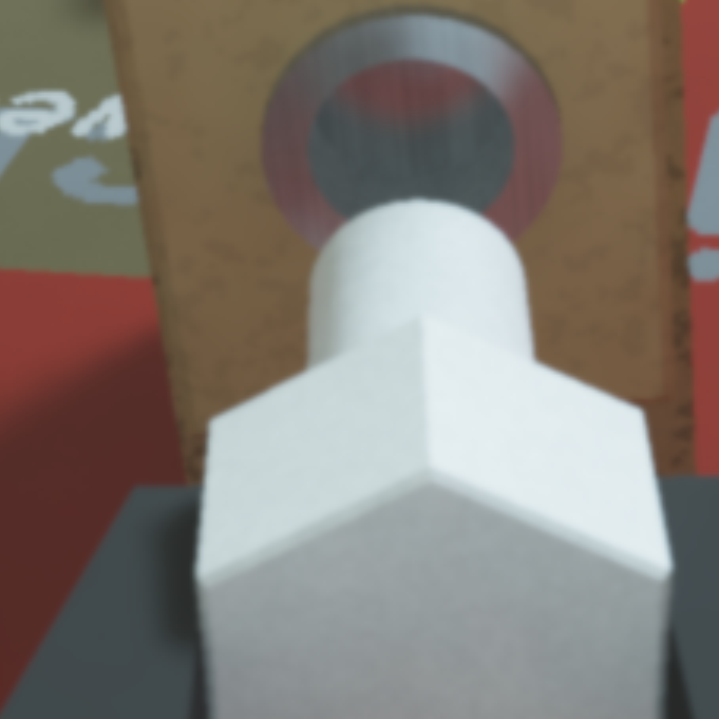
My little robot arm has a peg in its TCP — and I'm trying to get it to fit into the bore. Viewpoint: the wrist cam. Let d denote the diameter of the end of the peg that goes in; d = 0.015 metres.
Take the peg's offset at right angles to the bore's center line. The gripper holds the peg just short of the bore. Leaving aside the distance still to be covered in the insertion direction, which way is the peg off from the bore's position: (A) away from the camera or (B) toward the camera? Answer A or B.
A

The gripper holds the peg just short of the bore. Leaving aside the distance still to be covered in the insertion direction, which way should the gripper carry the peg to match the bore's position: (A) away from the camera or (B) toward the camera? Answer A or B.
B
